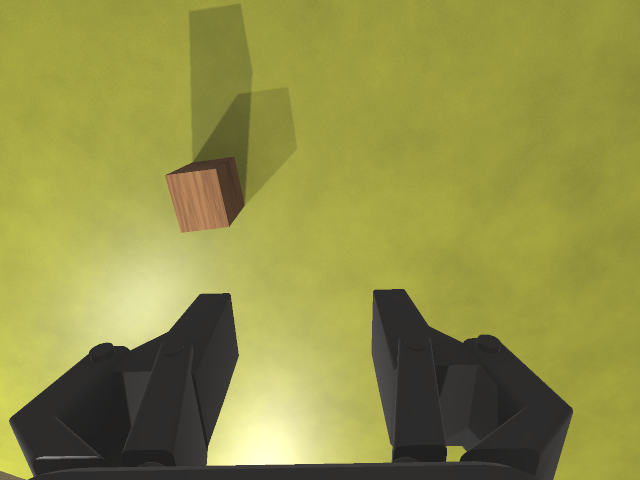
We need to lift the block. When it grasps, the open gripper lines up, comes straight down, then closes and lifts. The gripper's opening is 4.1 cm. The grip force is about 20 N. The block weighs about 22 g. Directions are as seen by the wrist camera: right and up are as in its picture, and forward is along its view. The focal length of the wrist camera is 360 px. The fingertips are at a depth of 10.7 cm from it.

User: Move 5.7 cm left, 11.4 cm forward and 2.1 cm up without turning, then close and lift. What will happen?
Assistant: The fingers miss it, and close on air.
